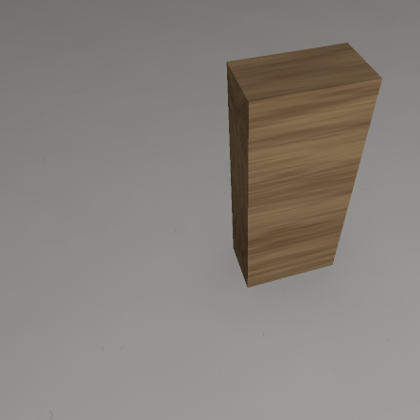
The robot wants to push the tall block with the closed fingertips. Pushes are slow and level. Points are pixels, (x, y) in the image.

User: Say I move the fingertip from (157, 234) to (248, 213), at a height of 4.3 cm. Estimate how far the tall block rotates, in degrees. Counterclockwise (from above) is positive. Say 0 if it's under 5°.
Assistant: 0
